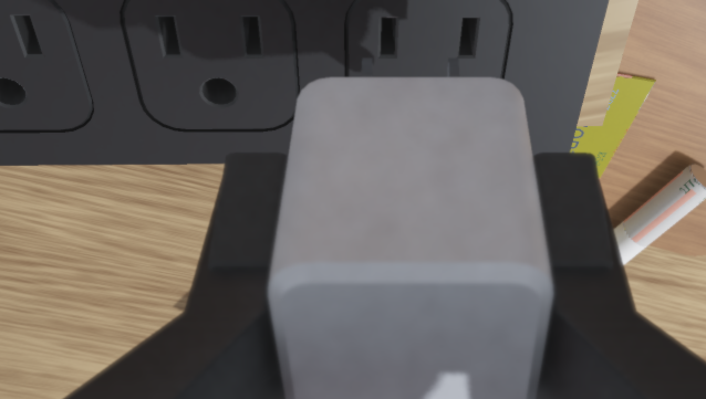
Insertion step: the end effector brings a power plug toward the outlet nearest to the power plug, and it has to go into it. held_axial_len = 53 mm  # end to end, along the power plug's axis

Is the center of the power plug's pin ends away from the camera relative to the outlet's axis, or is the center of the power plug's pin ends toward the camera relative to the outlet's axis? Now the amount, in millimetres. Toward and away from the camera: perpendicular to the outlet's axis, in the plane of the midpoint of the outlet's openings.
Toward, 1.0 mm

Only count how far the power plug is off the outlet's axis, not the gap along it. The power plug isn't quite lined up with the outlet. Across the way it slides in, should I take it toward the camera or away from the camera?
away

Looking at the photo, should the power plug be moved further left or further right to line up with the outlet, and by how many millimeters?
Further right, 3.1 mm

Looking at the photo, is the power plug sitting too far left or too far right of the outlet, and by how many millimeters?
Too far left, 3.1 mm

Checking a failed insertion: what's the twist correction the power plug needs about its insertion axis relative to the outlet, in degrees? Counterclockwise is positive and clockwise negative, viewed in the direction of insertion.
-3°

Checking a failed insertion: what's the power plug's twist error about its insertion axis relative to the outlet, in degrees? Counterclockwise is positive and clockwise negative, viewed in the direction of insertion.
3°

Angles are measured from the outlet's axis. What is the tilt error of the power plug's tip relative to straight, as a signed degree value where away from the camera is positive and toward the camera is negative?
+6°
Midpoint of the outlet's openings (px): (426, 64)
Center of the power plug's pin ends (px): (410, 103)
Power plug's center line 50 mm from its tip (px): (410, 353)
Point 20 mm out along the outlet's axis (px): (435, 149)
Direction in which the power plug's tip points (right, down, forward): [0.00, -0.71, 0.70]
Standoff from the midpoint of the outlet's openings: 10.3 mm
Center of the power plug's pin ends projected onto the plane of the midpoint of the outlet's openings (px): (406, 61)
